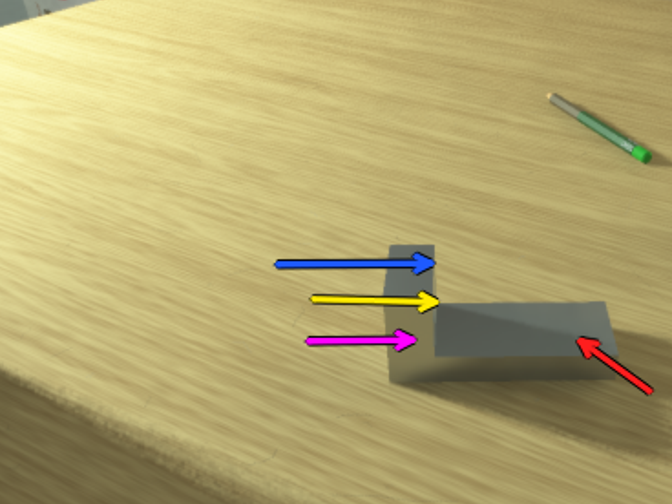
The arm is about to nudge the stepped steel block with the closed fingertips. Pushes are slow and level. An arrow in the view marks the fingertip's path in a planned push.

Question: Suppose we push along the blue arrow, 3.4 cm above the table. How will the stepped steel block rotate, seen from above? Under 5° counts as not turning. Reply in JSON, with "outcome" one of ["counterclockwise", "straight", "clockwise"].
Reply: {"outcome": "clockwise"}
